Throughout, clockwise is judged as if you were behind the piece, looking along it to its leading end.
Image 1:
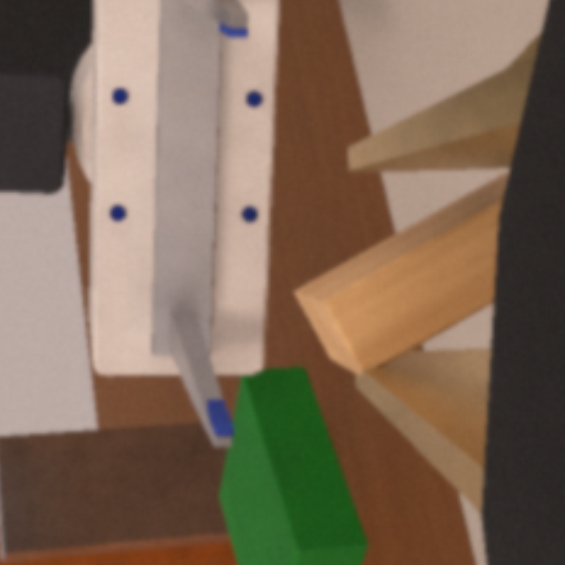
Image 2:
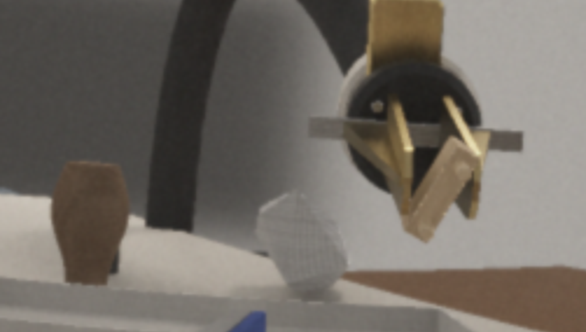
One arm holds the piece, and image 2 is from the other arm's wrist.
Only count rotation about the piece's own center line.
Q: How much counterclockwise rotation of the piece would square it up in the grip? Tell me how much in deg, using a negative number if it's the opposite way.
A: -27.2

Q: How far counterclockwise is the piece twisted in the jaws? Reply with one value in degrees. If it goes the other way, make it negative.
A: 27.2
